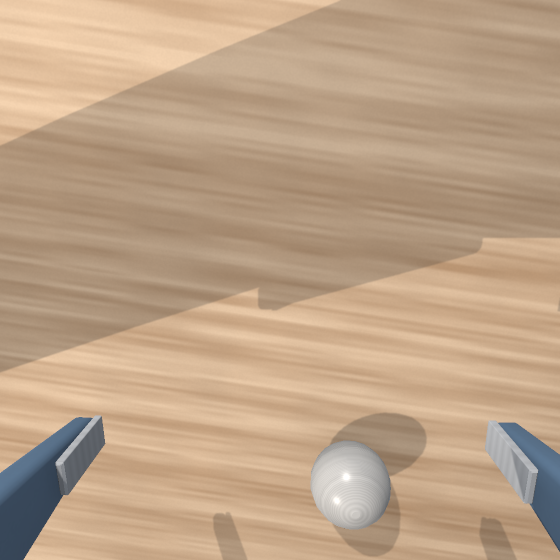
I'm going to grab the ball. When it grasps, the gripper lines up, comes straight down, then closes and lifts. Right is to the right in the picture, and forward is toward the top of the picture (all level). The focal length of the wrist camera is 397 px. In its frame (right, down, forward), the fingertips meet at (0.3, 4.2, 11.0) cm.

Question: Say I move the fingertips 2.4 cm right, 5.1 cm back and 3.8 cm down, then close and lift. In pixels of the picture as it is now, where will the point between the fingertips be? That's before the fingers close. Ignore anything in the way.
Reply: (351, 487)

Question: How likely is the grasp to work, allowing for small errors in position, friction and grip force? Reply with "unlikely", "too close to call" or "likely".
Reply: likely

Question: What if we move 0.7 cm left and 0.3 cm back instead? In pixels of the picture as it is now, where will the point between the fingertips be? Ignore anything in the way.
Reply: (267, 440)

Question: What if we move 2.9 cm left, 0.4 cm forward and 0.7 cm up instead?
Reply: (182, 429)

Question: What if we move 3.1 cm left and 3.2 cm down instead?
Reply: (207, 375)
